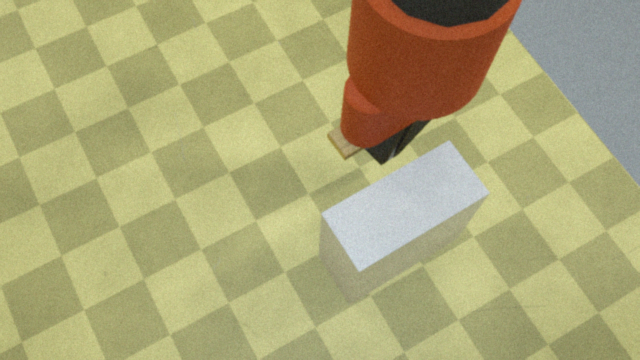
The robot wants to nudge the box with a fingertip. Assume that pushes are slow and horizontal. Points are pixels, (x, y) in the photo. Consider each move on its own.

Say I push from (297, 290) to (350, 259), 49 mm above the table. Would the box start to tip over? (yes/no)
no

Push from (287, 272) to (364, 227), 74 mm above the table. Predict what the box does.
It slides along with almost no turn.
